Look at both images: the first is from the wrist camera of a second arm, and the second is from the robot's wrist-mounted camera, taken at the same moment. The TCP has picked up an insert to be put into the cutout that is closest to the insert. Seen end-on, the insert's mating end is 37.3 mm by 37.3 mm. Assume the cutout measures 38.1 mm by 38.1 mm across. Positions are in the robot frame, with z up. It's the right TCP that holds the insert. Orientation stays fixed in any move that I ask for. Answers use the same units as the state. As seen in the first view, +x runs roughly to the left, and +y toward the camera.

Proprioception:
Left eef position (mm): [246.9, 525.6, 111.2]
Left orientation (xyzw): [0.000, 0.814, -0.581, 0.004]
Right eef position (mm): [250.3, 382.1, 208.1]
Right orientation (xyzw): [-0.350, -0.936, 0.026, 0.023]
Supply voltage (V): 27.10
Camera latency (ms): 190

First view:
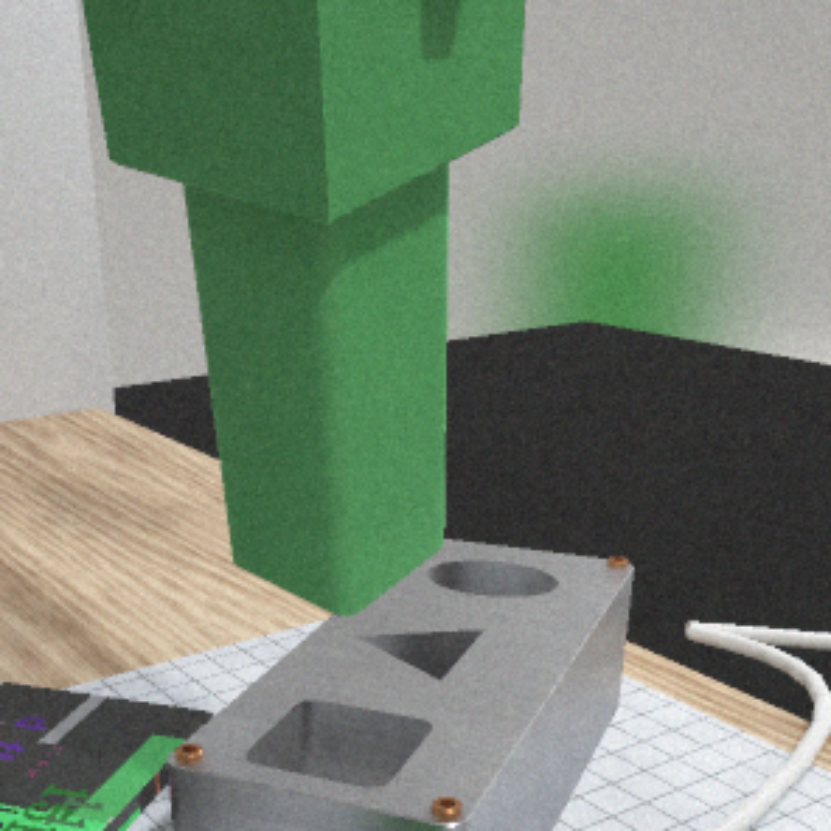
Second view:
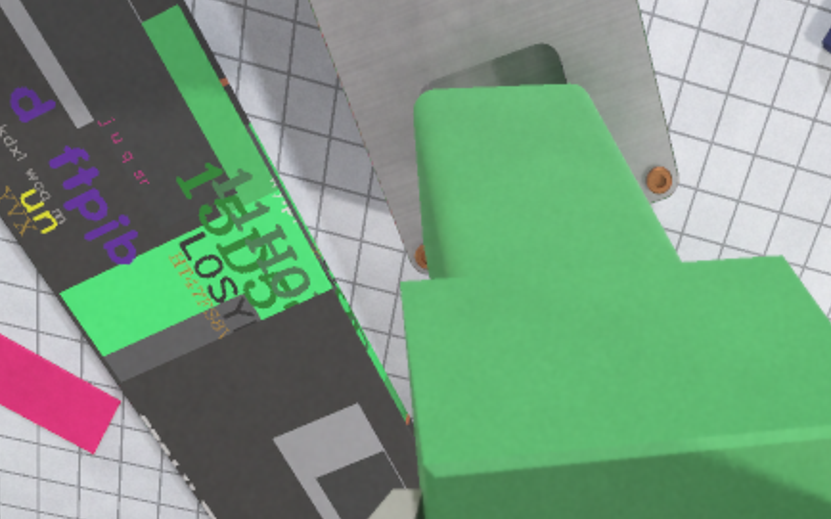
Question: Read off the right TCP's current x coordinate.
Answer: 250.3 mm
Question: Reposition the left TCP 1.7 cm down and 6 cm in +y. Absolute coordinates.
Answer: [246.9, 585.6, 94.2]
